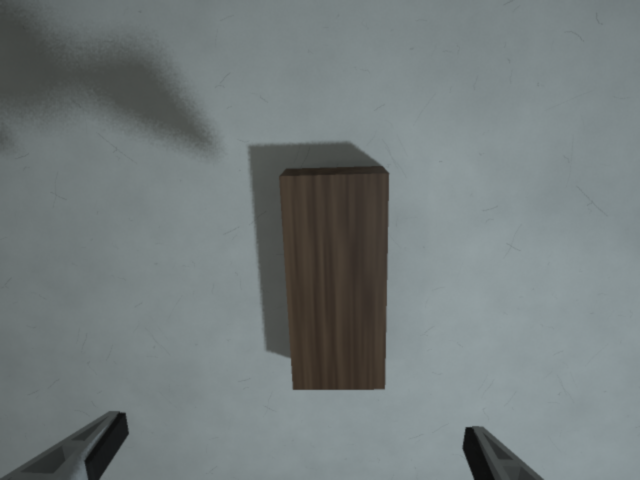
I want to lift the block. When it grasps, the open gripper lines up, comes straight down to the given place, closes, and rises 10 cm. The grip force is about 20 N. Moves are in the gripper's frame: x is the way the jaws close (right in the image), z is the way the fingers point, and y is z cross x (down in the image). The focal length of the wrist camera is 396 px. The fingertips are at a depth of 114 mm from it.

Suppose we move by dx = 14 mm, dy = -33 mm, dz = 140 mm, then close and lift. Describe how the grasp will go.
It's held firmly, and lifts cleanly.
